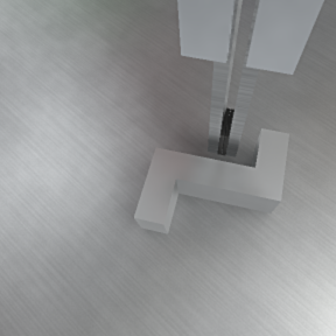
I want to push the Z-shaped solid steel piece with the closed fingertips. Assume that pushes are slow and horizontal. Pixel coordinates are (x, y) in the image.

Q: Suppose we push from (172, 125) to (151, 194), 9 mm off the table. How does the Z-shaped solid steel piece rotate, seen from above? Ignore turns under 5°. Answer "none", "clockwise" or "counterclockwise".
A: counterclockwise
